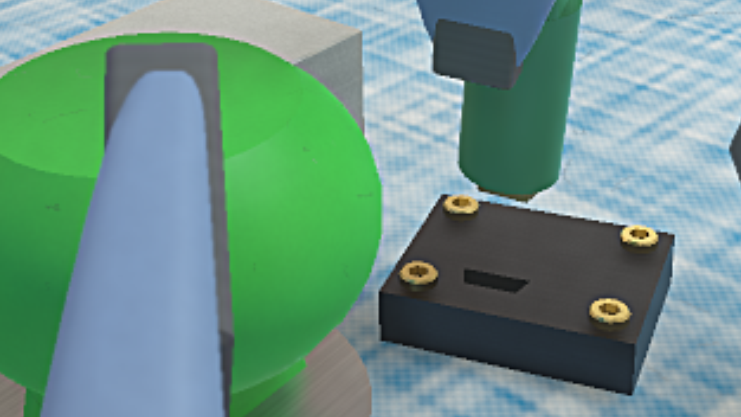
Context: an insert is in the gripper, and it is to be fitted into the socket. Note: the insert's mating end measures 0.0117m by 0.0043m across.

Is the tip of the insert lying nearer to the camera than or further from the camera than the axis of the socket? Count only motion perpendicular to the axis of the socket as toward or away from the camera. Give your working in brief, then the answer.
Tip at (505, 190), socket at (493, 281)
Gap along the axis ≈ 15.8 mm
Pushed straight in, it lands at (503, 267)
Its miss has a component of 14.7 px further from the camera
Scale that way ≈ 3.08 px/mm
Offset = 14.7 / 3.08 = 4.8 mm
Answer: further
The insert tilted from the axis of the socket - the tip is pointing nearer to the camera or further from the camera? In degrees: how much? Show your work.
Tip at (505, 190)
20 mm back along its center line: (515, 95)
If it were straight, that would be at (508, 87)
The difference has a component of 6.6 px nearer to the camera
At about 2.58 px/mm, that's 6.6 / 2.58 = 2.6 mm
Its tail end leans asin(2.6 / 20) = 7° that way, so its tip points further from the camera
Answer: 7 deg further
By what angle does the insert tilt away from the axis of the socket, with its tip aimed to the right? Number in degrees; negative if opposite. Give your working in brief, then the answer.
Tip at (505, 190)
20 mm back along its center line: (515, 95)
If it were straight, that would be at (508, 87)
The difference has a component of 7.9 px to the right
At about 6.04 px/mm, that's 7.9 / 6.04 = 1.3 mm
Its tail end leans asin(1.3 / 20) = 4° that way, so its tip points to the left
Answer: -4
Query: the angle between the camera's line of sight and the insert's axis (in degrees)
53
